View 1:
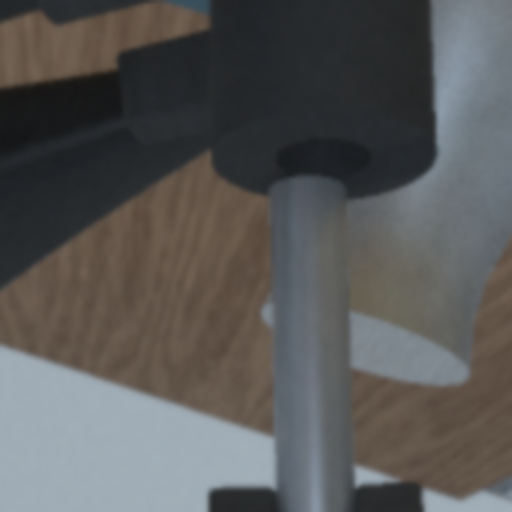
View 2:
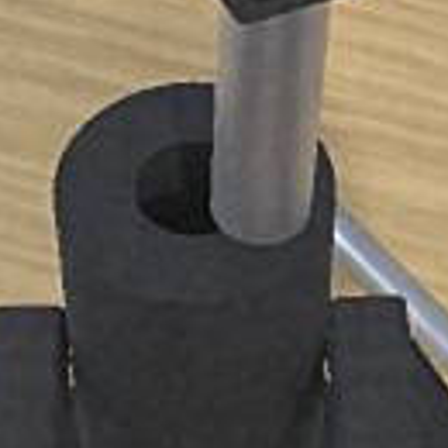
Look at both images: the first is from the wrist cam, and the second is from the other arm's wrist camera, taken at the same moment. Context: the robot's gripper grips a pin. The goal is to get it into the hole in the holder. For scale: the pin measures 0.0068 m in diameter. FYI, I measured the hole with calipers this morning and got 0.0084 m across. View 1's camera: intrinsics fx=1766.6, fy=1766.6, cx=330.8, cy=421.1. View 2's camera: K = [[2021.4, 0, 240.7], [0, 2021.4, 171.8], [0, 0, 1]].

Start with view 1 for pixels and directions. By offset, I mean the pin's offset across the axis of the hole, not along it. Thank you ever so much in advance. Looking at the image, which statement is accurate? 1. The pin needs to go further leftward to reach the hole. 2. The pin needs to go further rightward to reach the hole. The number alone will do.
2
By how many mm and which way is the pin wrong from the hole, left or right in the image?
1.5 mm left
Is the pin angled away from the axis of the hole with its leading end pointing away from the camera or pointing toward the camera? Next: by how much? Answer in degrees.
toward, 2.1°
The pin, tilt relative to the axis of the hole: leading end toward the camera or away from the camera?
toward
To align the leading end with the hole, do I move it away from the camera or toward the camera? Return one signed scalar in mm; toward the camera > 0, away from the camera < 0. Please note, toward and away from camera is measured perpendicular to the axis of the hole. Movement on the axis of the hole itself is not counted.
4.8
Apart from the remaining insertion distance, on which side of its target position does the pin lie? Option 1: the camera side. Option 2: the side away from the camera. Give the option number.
2
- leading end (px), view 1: (307, 189)
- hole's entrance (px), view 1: (323, 158)
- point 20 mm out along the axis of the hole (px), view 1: (329, 381)
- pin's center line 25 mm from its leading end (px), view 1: (314, 466)
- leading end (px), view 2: (260, 205)
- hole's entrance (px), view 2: (194, 187)
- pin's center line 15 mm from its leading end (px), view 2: (271, 56)
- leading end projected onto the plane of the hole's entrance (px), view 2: (260, 213)
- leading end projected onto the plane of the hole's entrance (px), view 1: (307, 181)
